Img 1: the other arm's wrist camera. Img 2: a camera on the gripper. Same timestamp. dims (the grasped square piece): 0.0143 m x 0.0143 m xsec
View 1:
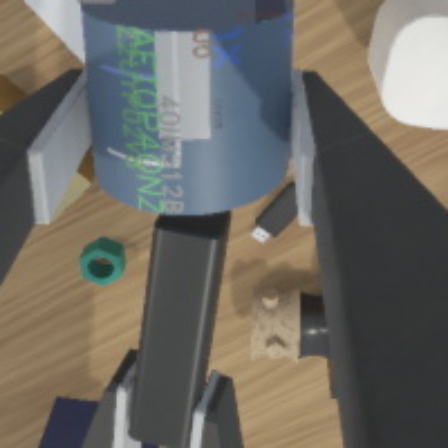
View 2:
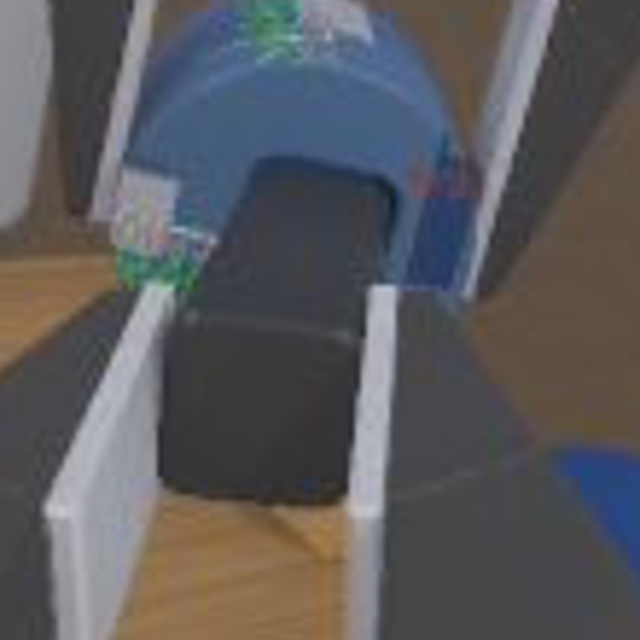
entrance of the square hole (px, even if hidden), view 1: (202, 163)
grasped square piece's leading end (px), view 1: (194, 215)
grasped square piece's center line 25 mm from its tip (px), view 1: (179, 320)
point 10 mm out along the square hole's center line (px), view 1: (203, 205)
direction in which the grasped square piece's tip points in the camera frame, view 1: [0.16, -0.96, -0.24]
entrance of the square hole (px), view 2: (314, 238)
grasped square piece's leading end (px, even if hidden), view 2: (311, 243)
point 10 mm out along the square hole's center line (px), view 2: (318, 273)
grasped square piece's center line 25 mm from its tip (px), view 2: (290, 313)
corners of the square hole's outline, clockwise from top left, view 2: (256, 151), (406, 184), (369, 320), (223, 291)
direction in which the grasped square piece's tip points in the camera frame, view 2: [-0.06, -0.26, 0.96]
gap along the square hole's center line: 10.2 mm
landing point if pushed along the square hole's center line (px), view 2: (308, 208)
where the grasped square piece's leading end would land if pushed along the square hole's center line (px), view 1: (193, 171)
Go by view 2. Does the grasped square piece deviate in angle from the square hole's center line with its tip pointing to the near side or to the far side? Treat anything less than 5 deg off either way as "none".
far side
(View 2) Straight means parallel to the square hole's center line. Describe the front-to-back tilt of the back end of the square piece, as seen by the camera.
Leaning toward the camera
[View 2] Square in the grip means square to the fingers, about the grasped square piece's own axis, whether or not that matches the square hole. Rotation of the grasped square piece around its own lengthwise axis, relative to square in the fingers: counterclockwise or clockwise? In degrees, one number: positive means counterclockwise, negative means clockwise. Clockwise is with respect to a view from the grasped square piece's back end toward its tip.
-6
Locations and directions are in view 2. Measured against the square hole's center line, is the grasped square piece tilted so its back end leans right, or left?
left
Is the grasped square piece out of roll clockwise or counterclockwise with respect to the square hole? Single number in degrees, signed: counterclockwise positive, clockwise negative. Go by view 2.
+8
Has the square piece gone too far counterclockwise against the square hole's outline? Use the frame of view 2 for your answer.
Yes
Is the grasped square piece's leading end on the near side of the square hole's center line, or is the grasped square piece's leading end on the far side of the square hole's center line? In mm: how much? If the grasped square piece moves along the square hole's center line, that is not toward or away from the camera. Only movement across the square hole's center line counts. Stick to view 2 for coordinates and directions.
3.5 mm to the near side
